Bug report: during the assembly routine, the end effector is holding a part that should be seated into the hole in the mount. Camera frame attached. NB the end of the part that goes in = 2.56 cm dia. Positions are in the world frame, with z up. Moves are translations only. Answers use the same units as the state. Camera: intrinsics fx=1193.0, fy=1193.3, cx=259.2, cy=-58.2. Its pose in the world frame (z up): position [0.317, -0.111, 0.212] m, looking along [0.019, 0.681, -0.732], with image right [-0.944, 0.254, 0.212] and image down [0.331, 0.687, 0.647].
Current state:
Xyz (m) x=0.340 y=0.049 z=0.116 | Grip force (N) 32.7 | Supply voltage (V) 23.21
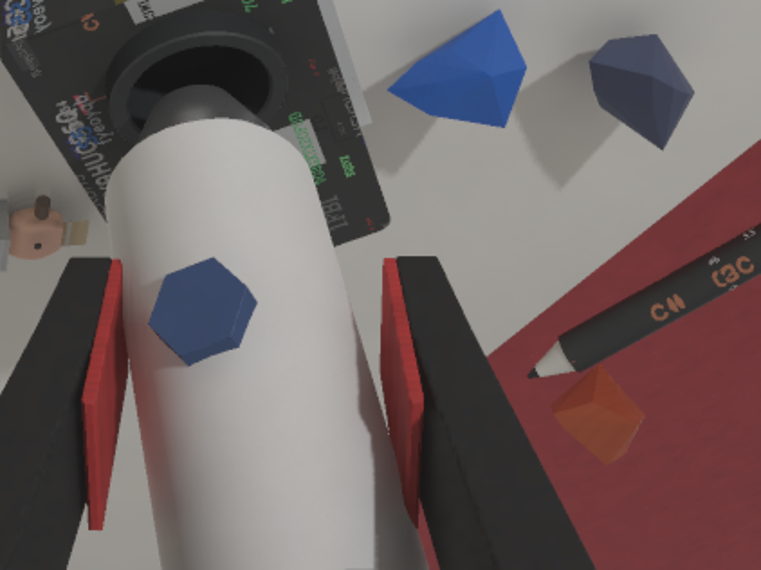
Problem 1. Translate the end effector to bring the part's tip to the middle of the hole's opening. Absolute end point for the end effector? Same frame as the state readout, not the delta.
x=0.338 y=0.052 z=0.111
